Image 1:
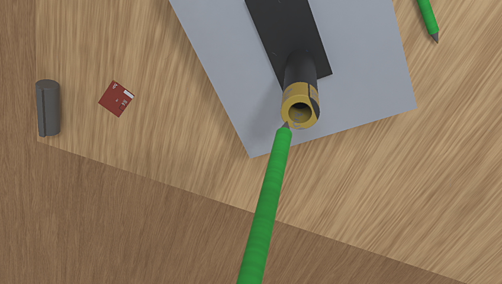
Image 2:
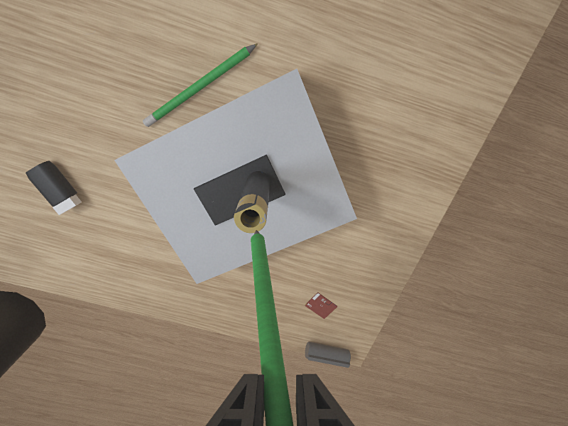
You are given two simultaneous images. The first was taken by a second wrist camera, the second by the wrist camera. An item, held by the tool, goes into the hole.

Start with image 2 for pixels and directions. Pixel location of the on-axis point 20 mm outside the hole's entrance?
[246, 233]
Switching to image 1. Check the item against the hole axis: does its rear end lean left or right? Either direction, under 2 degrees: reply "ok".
Left
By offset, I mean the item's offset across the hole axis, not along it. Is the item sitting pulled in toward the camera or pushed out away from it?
Pushed out away from the camera, 3.5 mm.
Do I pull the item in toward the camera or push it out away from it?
Pull it in toward the camera, 3.5 mm.
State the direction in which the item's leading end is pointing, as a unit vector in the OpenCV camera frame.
[0.21, -0.61, 0.76]
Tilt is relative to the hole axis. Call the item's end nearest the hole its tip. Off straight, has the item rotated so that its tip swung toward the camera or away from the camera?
Toward the camera
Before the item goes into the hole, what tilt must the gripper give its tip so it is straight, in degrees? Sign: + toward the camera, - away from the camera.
-7°
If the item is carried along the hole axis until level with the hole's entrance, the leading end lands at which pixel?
[287, 118]
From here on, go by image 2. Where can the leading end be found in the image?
[256, 230]
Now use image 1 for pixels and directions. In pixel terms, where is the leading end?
[286, 121]
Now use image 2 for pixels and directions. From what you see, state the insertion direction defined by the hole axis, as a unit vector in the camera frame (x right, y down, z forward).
[0.00, -0.38, 0.93]
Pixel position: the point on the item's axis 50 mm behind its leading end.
[262, 285]
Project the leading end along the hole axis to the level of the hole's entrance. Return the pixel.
[256, 228]
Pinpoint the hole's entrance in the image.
[250, 218]
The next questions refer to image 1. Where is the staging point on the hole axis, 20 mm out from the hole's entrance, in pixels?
[299, 132]
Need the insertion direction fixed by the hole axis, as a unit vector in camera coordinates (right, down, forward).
[0.12, -0.52, 0.85]
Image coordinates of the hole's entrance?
[300, 112]
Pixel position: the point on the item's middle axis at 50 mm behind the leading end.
[270, 193]
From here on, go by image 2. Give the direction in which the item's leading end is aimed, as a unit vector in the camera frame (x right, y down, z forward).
[-0.13, -0.46, 0.88]
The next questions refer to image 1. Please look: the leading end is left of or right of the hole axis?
Left
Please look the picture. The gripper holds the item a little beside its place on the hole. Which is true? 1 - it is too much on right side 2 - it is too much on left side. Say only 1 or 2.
2
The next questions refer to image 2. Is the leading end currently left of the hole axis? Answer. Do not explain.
No
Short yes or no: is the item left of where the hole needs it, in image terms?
No
